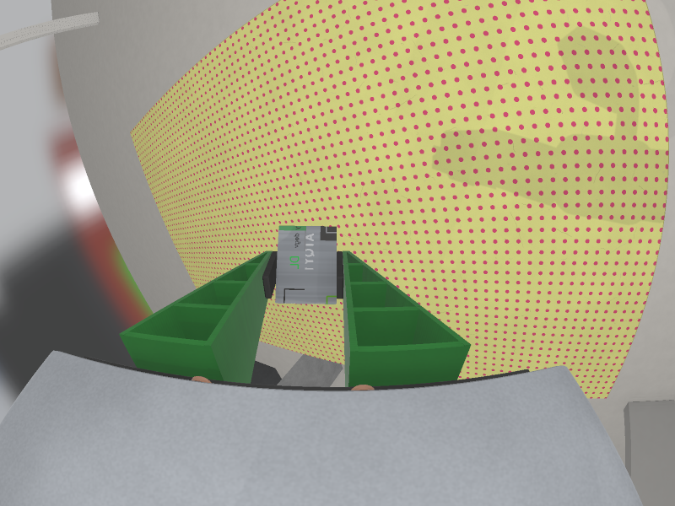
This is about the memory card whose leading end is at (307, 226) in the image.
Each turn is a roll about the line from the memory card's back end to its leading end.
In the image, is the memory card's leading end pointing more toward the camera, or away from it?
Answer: Away
